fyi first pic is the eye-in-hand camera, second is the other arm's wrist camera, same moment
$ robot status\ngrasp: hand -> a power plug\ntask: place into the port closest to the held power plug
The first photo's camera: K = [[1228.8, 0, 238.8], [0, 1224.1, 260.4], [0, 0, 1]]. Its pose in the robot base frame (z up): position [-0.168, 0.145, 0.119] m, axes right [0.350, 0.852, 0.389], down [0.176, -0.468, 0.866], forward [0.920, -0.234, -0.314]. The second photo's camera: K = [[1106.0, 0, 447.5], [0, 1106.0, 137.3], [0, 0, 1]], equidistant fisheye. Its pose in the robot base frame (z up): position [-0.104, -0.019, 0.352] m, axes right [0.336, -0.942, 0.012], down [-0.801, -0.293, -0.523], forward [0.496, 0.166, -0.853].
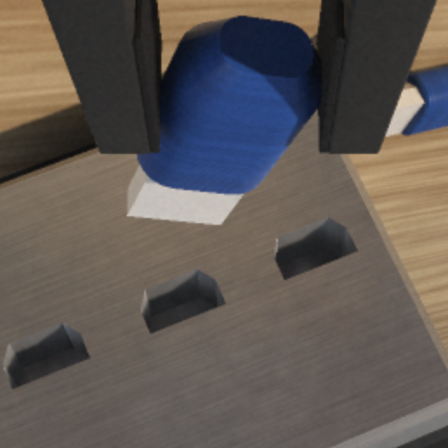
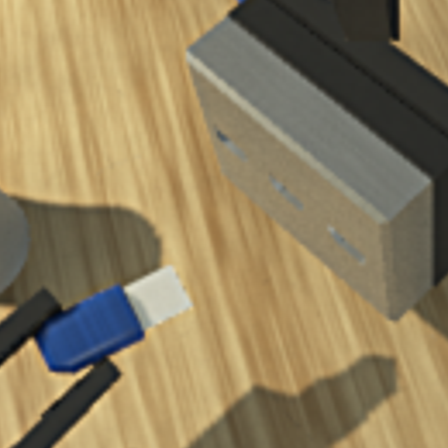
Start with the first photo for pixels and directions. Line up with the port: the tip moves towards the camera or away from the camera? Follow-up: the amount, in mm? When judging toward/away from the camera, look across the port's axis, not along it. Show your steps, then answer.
The first photo: tip at (174, 197), port at (179, 298)
The second photo: tip at (181, 286), port at (287, 194)
Let g be the gap along the axis, d the offset away from the first photo's camera, and s the offset to the right in the first photo
s ≈ 1.4 mm
In the first photo it looks 15.1 mm out along the axis: 0.31 g + 0.95 d - 0.01 s = 15.1
In the second photo it looks 42.7 mm out along the axis: 0.97 g + 0.26 d + 0.05 s = 42.7
Solving: g = 43.5 mm, d = 1.7 mm
Answer: 1.7 mm towards
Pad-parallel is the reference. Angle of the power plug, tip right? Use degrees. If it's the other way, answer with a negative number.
-16
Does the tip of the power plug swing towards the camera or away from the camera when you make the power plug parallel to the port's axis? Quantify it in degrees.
3° towards
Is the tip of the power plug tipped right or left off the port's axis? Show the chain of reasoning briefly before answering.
Tip at (174, 197)
30 mm back along its center line: (226, 111)
If it were straight, that would be at (162, 104)
The difference has a component of 62.9 px right
At about 7.94 px/mm, that's 62.9 / 7.94 = 7.9 mm
Its rear end leans asin(7.9 / 30) = 15° that way, so its tip points left
Answer: Left
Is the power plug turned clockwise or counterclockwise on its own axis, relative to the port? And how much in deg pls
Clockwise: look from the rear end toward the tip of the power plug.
23° clockwise
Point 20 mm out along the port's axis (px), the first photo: (174, 261)
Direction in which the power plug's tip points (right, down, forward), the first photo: [-0.27, 0.31, 0.91]
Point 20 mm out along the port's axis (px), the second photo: (240, 237)
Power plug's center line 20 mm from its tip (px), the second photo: (122, 315)
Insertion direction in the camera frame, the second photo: [0.67, -0.63, 0.40]
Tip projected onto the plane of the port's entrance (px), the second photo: (284, 193)
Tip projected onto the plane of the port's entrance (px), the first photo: (186, 290)
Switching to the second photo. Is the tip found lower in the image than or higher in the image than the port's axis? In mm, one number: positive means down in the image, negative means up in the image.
-1.1
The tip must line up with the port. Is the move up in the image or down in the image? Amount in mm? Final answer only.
1.1 mm down
